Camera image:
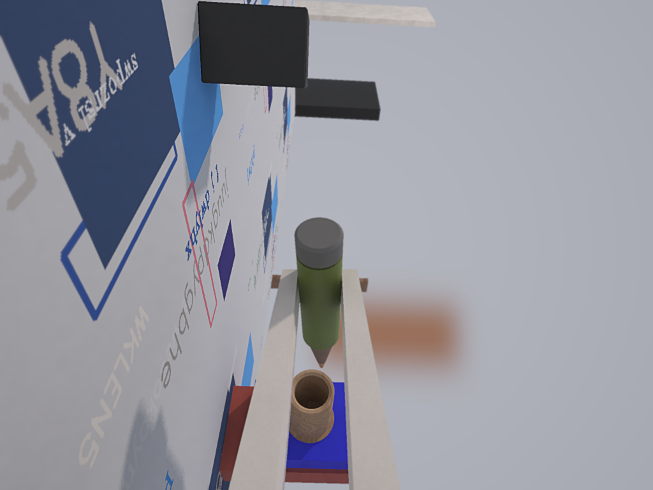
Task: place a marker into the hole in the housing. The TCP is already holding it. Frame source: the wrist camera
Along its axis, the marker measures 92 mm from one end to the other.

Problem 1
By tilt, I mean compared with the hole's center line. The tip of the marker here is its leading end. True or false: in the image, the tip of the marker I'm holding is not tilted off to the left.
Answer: True
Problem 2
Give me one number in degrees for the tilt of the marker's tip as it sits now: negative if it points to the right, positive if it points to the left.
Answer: -3°
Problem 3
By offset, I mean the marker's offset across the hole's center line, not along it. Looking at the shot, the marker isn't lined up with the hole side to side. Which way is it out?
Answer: Right
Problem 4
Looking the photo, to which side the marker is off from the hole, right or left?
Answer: Right
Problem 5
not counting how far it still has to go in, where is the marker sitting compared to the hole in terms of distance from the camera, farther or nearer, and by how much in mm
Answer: farther, 1.2 mm
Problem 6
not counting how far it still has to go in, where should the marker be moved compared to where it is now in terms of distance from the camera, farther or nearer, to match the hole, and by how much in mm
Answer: nearer, 1.2 mm
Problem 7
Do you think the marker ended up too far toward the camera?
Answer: No
